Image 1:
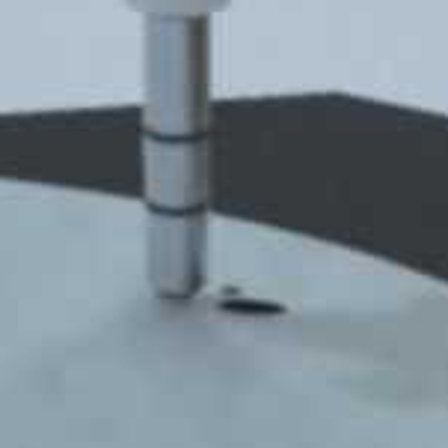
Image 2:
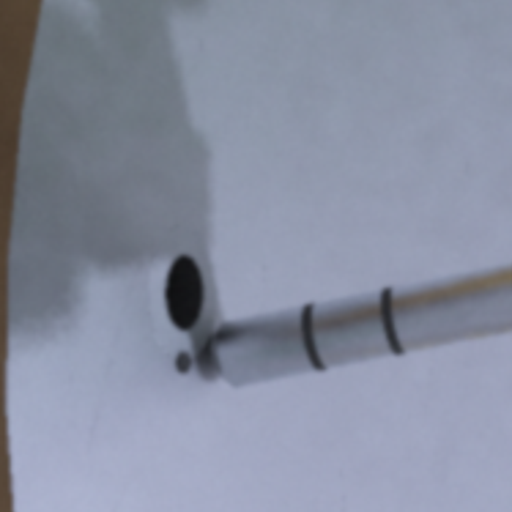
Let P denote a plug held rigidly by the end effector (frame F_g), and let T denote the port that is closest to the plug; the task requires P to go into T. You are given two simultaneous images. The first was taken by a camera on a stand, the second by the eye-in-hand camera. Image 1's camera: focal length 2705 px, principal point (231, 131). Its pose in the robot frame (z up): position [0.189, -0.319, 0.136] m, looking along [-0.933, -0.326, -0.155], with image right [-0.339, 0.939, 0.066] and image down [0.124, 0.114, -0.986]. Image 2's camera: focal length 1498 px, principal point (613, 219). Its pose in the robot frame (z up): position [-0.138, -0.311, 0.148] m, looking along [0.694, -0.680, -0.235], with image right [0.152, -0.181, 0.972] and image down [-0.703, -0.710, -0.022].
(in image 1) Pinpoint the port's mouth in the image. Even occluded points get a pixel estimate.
(252, 307)

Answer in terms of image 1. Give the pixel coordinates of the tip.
(177, 288)

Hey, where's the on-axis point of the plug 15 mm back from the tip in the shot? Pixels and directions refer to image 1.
(177, 146)

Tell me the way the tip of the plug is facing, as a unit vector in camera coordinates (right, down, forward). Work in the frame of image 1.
[-0.01, 0.93, 0.38]

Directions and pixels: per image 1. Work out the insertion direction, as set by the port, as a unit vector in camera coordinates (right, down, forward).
[-0.07, 0.99, 0.16]

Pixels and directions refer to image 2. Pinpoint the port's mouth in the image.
(184, 292)

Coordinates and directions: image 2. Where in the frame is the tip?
(220, 356)

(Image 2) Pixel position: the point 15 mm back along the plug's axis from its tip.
(375, 325)

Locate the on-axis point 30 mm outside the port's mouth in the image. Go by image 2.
(501, 289)

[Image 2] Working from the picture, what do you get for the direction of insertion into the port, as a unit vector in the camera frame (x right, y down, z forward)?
[-0.97, 0.02, 0.24]

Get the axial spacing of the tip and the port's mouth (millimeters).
0.7

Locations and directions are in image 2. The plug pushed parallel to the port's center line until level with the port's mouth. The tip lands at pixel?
(214, 356)

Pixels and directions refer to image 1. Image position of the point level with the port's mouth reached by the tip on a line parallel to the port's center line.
(176, 295)

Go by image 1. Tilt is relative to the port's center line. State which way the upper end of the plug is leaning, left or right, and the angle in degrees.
Left, 3 degrees

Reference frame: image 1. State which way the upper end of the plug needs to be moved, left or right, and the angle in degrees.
Right, 3 degrees

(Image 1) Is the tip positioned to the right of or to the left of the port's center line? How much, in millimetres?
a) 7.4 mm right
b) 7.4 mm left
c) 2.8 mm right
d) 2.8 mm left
b

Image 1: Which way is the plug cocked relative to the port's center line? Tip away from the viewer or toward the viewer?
away

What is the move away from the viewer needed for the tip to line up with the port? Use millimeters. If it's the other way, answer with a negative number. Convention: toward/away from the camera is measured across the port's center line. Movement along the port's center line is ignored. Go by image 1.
-3.3

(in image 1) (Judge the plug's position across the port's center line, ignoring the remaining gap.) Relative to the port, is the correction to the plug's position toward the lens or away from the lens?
Toward the lens

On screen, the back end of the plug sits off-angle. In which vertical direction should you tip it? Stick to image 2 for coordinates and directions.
Down
